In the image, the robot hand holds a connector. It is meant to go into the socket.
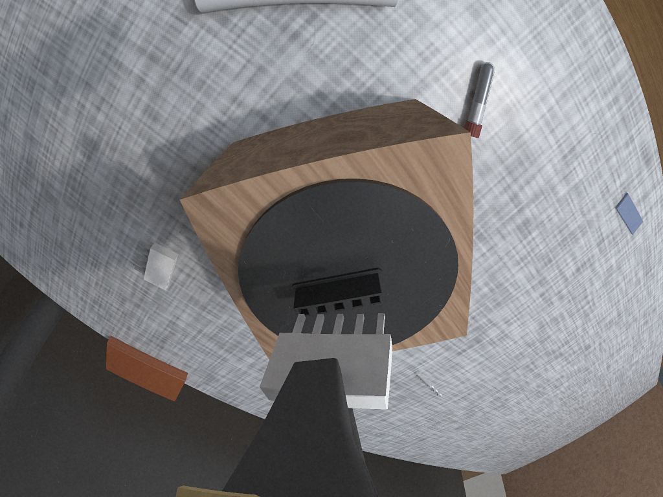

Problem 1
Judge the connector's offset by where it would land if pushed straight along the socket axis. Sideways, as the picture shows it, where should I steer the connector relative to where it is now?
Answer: Further left
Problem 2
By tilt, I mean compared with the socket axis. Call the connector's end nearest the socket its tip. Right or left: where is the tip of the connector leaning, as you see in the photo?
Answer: right
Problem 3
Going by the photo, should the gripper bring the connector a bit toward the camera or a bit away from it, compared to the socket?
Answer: A bit away from the camera, 7.8 mm.
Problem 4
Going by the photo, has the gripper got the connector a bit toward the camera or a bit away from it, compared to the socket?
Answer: A bit toward the camera, 7.8 mm.
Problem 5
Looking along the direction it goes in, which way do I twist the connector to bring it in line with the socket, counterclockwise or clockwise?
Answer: Twist it 2° counterclockwise.
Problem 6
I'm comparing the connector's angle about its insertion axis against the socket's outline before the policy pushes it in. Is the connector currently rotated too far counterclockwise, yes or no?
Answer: No.
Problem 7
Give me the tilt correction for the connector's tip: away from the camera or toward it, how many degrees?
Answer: Away from the camera, 2°
